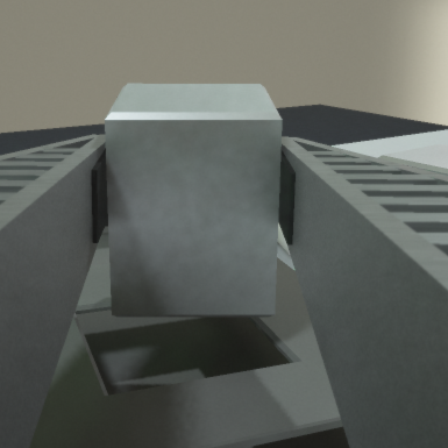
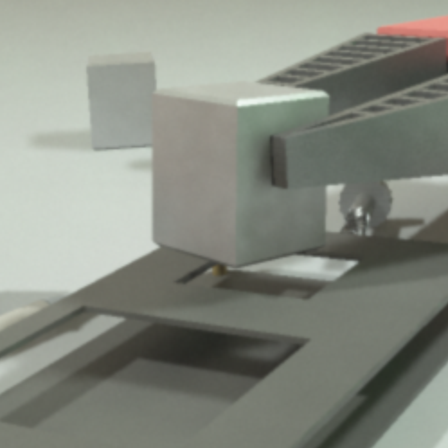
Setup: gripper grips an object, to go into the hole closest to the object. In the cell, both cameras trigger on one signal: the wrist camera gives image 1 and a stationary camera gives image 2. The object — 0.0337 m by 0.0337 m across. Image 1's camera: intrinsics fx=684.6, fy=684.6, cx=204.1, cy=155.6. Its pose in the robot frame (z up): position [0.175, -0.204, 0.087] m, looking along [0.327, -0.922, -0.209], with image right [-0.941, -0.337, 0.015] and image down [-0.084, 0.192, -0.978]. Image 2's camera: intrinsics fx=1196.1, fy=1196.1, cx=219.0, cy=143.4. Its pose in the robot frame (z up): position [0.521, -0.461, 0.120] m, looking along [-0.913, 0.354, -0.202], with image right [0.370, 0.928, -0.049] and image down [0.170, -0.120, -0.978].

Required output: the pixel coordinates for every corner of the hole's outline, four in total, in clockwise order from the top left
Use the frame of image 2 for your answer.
(178, 281), (243, 243), (362, 256), (306, 298)
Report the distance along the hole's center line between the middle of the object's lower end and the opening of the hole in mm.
8 mm
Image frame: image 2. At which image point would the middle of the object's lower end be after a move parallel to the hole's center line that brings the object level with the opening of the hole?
(239, 274)
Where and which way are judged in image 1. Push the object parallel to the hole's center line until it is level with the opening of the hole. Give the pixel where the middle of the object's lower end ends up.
(193, 314)
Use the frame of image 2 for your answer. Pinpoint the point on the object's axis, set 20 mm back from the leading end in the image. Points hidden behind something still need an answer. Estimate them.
(239, 176)
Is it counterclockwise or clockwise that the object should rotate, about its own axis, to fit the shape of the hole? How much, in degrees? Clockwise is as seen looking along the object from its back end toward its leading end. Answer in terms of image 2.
19° counterclockwise
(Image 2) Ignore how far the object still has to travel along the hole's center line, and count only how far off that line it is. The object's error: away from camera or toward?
Toward the camera.
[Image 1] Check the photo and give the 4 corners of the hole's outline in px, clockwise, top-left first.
(74, 307), (225, 288), (295, 359), (108, 392)
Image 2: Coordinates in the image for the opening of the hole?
(272, 268)
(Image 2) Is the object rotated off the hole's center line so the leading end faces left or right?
Left
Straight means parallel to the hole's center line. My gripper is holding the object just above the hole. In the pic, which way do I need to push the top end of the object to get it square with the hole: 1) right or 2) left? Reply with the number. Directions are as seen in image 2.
2
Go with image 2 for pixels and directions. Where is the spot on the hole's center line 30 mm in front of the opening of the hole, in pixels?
(267, 164)
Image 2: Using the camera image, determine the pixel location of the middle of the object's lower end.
(238, 247)
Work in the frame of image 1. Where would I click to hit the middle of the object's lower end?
(193, 283)
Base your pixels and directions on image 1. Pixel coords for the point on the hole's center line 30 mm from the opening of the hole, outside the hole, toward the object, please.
(177, 200)
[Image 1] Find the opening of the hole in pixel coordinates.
(176, 331)
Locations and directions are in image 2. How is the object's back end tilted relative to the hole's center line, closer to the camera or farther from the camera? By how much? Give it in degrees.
2° farther
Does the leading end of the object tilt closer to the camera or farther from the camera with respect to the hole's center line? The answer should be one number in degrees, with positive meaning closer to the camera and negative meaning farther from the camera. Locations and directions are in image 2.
2
